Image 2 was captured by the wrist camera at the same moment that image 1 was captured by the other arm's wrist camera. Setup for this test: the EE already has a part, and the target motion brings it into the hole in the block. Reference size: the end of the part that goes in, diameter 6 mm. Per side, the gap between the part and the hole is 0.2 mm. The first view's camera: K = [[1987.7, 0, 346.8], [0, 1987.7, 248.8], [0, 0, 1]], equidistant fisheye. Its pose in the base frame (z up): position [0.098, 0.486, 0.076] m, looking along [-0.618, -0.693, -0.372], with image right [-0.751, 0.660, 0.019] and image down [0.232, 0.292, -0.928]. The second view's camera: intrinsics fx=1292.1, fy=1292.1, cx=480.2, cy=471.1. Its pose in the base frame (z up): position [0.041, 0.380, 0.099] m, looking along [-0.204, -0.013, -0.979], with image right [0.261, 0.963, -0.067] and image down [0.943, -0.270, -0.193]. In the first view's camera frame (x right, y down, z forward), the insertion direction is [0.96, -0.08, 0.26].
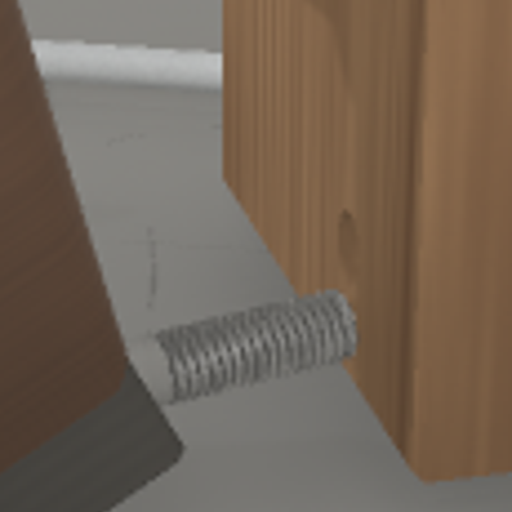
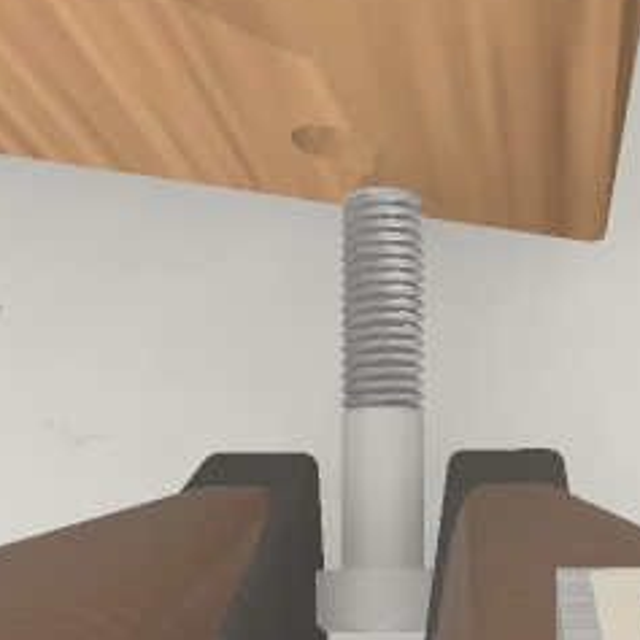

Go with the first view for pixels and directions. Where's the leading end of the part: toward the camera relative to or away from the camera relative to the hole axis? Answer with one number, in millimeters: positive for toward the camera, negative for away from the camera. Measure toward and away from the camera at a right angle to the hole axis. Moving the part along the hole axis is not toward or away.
0
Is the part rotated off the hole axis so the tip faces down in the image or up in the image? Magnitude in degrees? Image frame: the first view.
up, 8°
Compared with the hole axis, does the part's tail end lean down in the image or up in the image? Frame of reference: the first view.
down
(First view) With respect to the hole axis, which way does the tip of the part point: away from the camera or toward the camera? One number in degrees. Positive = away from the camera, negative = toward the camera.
8
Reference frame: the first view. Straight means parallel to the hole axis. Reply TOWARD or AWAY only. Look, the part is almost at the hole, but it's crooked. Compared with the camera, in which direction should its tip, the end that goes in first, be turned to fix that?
TOWARD
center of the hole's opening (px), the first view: (348, 249)
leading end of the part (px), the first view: (342, 323)
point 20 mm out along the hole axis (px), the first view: (102, 270)
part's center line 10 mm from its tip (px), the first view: (227, 352)
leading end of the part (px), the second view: (382, 198)
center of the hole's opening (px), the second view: (336, 146)
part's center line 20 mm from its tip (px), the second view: (382, 471)
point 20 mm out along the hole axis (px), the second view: (276, 424)
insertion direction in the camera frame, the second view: [0.18, -0.97, 0.18]
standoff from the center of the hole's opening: 1 mm
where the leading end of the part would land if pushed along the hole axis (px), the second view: (385, 183)
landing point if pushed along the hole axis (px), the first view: (356, 322)
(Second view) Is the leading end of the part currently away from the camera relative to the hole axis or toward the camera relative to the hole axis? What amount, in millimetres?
away, 4 mm
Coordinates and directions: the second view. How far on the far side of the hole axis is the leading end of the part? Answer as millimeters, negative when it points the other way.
4
